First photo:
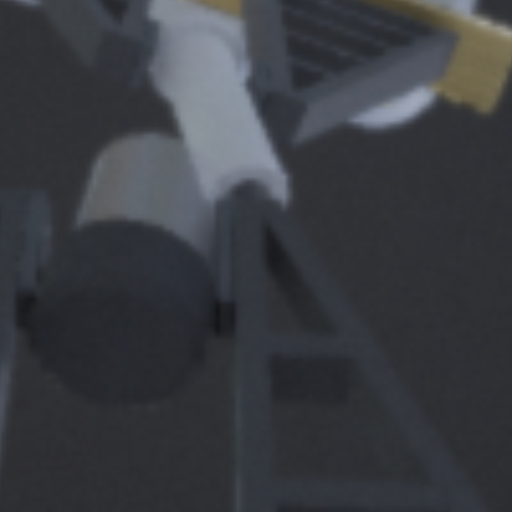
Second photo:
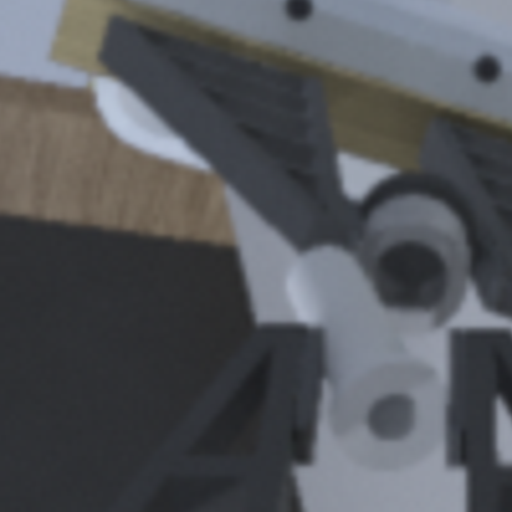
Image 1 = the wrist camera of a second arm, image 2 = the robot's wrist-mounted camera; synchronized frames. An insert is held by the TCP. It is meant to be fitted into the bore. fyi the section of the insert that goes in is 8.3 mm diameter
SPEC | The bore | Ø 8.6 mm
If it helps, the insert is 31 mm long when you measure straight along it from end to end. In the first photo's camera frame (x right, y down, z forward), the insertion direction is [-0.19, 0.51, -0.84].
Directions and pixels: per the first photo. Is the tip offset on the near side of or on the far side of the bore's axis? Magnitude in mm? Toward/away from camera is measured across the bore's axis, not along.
Far side, 1.3 mm
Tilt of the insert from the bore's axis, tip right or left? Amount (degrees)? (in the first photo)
Right, 17°
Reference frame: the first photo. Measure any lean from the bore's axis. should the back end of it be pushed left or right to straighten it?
right
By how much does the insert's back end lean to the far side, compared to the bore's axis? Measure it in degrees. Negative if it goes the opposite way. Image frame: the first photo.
6
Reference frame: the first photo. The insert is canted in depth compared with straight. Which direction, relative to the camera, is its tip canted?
Toward the camera
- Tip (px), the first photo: (248,199)
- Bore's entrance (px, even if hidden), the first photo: (156,187)
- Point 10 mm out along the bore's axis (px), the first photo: (171,131)
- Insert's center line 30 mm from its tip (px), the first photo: (195,60)
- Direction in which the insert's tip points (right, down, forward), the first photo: [0.13, 0.46, -0.88]
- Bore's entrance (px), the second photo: (410,278)
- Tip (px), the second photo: (324,281)
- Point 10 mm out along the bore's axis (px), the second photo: (408,302)
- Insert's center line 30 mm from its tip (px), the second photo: (389,410)
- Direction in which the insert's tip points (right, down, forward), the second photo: [-0.25, -0.35, 0.90]
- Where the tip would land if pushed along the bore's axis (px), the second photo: (326,274)
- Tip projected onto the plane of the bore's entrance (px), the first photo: (244,218)
